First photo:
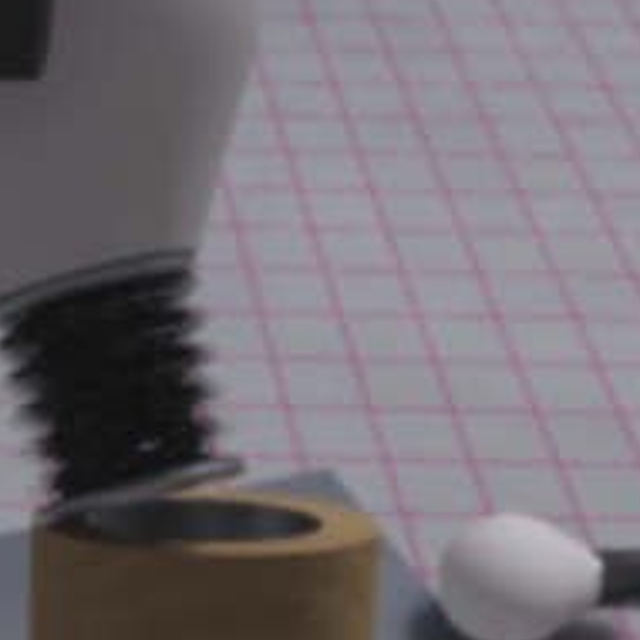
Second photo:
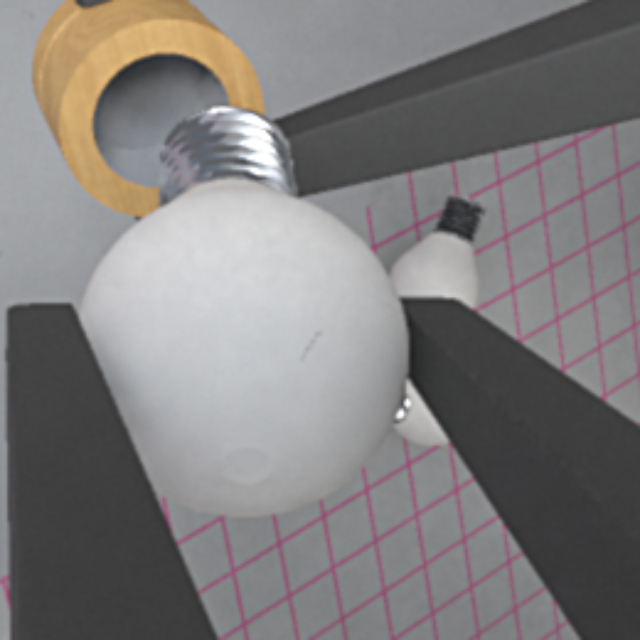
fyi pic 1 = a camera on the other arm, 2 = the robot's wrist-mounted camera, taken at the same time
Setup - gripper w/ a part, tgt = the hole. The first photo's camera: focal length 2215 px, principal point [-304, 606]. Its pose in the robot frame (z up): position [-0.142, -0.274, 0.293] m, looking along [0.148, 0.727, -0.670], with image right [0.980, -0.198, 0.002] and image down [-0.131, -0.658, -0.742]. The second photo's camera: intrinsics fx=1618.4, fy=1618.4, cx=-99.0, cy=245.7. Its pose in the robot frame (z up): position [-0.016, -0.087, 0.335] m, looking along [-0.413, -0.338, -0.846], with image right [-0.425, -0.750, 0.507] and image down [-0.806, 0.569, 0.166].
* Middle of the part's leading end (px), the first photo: [140, 500]
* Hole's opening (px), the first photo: [203, 519]
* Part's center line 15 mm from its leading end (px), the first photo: [82, 265]
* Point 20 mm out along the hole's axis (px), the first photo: [218, 204]
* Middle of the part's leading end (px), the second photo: [224, 158]
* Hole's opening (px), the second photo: [161, 121]
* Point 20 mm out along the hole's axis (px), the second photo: [204, 178]
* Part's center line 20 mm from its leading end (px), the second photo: [232, 274]
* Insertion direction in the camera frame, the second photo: [-0.05, -0.35, 0.94]
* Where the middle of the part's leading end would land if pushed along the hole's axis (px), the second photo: [219, 152]
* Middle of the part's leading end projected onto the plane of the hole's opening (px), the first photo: [139, 536]
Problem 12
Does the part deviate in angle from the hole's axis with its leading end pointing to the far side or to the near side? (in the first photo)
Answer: Near side
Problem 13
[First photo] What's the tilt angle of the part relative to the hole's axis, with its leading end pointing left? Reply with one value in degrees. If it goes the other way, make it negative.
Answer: -16
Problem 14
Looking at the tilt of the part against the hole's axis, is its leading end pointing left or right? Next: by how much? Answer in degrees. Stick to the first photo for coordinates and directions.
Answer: 16 degrees right
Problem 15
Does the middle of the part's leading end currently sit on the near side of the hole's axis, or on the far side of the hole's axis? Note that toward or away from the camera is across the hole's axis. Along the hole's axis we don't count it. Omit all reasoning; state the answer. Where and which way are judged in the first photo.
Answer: Near side
